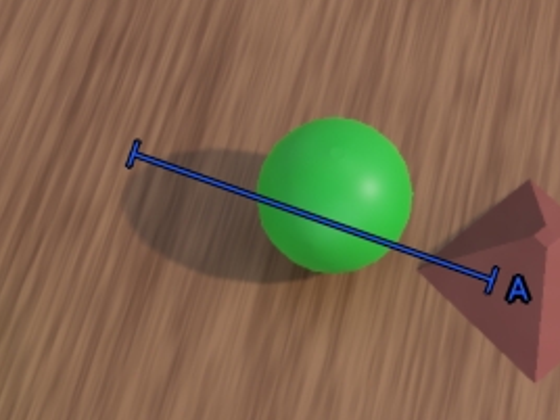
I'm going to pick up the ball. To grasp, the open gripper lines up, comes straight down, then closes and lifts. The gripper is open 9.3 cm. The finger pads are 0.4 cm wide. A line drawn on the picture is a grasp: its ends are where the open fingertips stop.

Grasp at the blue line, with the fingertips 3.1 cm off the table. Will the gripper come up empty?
Yes.
